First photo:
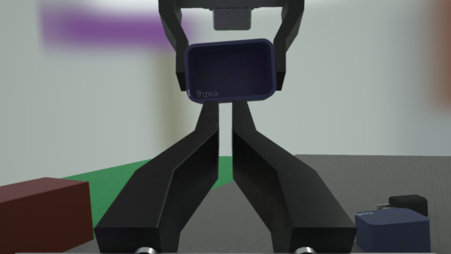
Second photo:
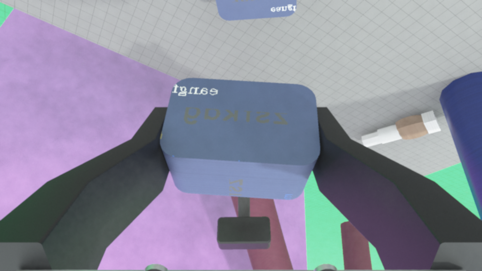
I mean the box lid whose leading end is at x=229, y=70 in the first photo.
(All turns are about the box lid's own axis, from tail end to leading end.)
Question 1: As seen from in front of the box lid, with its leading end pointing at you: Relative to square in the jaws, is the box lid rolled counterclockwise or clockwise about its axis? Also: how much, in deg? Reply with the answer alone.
Counterclockwise, 4 degrees
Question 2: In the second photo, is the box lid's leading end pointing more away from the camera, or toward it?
Away
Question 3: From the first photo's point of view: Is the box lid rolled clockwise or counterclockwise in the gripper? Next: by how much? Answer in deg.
Counterclockwise, 4 degrees
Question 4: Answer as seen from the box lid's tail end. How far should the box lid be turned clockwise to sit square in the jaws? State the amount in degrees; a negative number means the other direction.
-4
